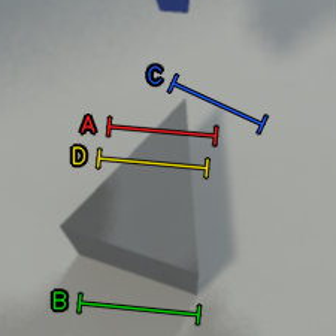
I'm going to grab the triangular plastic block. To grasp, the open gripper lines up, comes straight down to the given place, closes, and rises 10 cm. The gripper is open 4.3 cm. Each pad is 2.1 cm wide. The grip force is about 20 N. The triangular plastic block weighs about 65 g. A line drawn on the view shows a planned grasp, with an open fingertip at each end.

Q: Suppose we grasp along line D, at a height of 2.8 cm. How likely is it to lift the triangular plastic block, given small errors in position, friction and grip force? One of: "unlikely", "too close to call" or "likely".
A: likely
